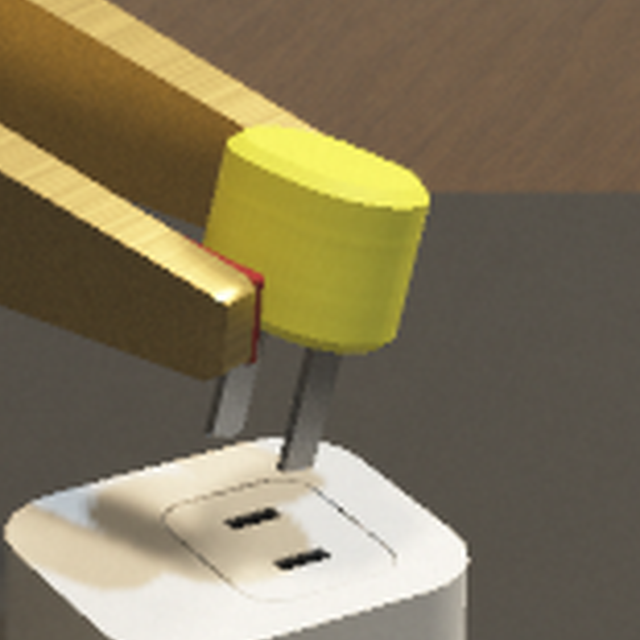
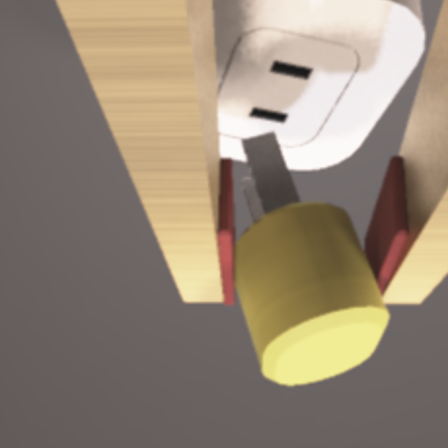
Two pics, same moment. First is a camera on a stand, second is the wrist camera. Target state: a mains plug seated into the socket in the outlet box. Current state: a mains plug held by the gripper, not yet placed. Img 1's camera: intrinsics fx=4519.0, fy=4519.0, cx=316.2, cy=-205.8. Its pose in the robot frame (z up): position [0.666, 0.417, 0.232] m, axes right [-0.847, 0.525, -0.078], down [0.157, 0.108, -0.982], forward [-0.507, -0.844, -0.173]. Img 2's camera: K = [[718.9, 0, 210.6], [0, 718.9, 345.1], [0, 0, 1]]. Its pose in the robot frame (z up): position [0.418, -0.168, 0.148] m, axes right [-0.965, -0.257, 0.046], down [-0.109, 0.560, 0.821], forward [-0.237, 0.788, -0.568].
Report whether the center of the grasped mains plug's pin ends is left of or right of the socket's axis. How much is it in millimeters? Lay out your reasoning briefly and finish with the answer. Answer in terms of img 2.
Tip at [256, 157], socket at [279, 93]
Gap along the axis ≈ 15.0 mm
Pushed straight in, it lands at [255, 95]
Its miss has a component of 24.6 px left
Scale that way ≈ 5.13 px/mm
Offset = 24.6 / 5.13 = 4.8 mm
=> 4.8 mm left
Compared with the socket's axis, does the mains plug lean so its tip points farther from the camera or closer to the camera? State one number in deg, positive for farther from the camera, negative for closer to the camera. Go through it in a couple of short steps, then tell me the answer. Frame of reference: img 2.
If it were straight, the mains plug would be seen about 52° from end-on
It's seen about 56° from end-on
Its rear end leans 56 - 52 = 4° farther from the camera, so its tip points closer to the camera
=> -4
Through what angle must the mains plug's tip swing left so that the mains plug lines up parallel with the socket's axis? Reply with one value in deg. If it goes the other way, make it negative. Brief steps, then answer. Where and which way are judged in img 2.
Tip at [256, 157]
30 mm back along its center line: [305, 296]
If it were straight, that would be at [259, 299]
The difference has a component of 46.3 px right
At about 5.84 px/mm, that's 46.3 / 5.84 = 7.9 mm
Its rear end leans asin(7.9 / 30) = 15° that way, so its tip points left
=> -15
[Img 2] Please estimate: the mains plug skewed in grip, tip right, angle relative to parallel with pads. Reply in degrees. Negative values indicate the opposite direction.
-17
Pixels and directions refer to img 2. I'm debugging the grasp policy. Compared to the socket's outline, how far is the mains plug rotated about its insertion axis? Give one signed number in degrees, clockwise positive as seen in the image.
-18°
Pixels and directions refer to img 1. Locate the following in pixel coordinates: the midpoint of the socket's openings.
[277, 538]
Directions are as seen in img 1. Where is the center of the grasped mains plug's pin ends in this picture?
[258, 452]
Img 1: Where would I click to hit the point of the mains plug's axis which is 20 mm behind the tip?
[293, 310]
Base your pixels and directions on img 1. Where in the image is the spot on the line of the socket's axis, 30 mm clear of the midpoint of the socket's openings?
[283, 338]
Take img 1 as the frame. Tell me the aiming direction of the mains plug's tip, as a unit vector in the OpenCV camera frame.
[-0.23, 0.96, 0.16]
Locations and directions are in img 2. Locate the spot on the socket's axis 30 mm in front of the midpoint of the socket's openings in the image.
[284, 224]
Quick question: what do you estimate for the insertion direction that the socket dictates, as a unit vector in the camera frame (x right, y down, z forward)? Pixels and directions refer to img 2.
[0.01, -0.92, 0.40]
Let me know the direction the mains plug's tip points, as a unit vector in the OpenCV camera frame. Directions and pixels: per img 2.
[-0.26, -0.90, 0.35]
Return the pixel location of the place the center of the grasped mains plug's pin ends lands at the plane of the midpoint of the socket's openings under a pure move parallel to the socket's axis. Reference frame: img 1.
[255, 552]
